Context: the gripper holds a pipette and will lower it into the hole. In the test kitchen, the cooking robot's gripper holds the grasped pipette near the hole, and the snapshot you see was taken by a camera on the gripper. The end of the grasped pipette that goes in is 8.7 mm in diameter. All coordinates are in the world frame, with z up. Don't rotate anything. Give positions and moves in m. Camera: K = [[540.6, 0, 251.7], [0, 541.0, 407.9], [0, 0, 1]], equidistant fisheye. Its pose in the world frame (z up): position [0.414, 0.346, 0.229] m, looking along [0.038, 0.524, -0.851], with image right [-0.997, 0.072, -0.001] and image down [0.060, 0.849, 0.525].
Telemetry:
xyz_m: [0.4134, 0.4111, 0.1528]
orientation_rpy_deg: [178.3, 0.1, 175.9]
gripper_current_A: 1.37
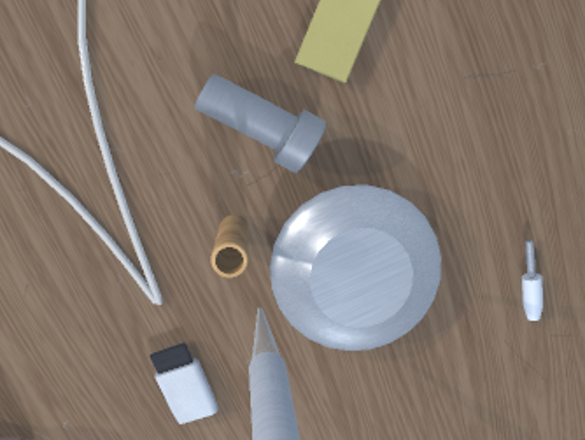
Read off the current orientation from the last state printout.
[178.3, 0.1, 175.9]
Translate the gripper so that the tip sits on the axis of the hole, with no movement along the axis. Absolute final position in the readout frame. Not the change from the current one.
[0.4227, 0.3936, 0.1528]
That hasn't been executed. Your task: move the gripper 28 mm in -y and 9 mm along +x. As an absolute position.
[0.4224, 0.3831, 0.1528]
